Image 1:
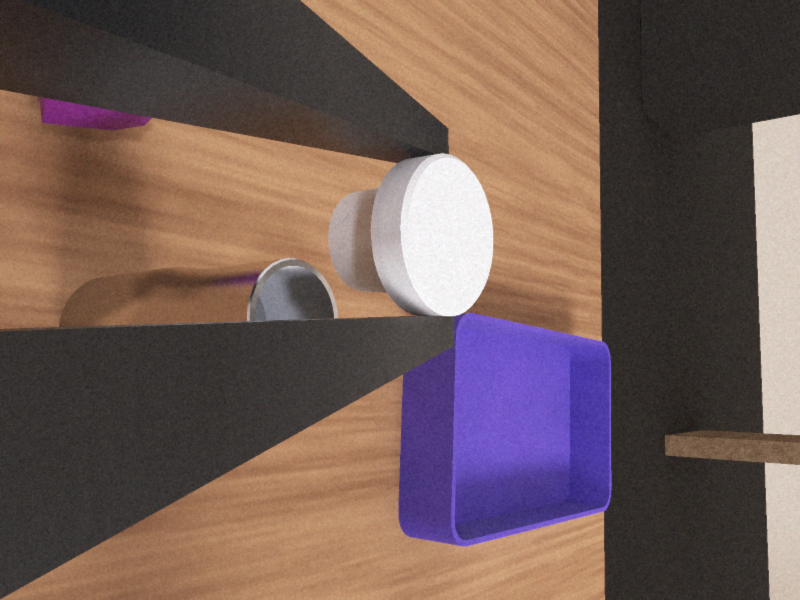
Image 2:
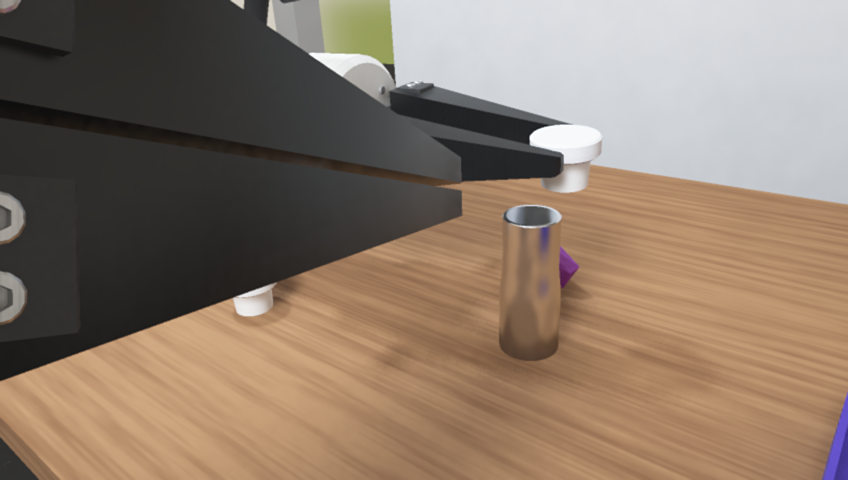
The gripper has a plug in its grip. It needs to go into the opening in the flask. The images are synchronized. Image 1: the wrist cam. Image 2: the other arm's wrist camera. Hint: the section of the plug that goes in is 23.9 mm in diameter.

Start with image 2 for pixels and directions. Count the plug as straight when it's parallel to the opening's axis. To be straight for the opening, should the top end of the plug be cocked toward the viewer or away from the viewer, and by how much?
Away from the viewer, 3°
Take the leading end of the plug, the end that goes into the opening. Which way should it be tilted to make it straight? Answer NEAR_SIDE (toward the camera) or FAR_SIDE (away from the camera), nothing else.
NEAR_SIDE
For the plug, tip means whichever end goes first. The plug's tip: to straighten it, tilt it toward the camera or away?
Toward, by 3°.
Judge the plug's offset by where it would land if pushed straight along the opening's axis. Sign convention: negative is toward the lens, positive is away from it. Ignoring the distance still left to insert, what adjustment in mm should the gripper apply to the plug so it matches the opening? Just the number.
-12.7
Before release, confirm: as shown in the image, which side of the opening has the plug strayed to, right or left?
Right
